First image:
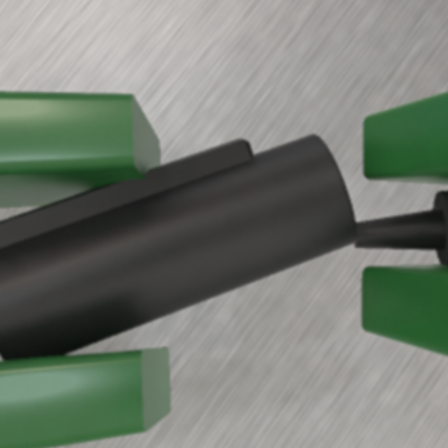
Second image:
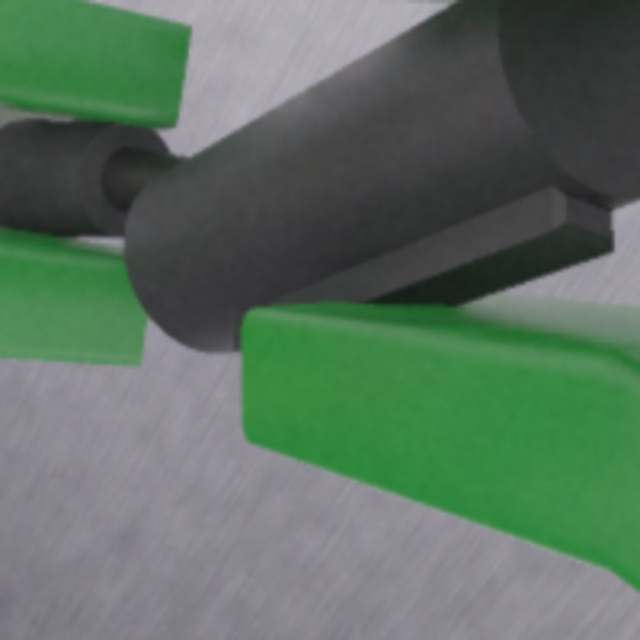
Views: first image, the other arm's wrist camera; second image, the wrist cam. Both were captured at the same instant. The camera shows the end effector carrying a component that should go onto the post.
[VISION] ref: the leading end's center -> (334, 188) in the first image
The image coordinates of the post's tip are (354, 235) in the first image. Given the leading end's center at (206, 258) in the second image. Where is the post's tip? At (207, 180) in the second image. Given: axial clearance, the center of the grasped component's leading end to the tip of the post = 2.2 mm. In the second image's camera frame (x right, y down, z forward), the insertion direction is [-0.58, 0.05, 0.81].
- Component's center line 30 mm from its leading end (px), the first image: (95, 276)
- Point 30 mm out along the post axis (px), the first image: (108, 252)
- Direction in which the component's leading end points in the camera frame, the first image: [0.92, -0.34, 0.20]
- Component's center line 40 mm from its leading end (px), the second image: (585, 77)
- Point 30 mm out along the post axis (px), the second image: (496, 185)
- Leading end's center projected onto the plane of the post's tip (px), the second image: (189, 257)
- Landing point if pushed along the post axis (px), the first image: (352, 187)

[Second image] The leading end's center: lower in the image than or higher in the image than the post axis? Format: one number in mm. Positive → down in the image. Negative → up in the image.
5.9

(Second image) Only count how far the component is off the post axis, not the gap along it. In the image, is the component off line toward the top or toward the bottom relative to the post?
Toward the bottom

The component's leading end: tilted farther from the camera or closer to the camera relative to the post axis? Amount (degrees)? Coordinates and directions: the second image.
Farther, 4°

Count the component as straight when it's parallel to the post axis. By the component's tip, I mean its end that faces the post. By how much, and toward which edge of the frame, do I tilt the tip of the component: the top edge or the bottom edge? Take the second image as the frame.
17° toward the top edge

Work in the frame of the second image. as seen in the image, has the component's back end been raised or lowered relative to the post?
it's been raised.

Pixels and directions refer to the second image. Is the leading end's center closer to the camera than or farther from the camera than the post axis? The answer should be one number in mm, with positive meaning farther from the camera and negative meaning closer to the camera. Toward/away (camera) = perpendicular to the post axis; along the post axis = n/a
-1.4

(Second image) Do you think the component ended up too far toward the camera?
Yes

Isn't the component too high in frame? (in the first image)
Yes

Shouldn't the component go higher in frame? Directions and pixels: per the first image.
No

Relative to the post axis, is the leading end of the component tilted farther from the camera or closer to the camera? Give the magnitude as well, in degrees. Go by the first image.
Farther, 6°

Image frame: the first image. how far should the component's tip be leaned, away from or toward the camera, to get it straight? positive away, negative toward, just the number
-6°
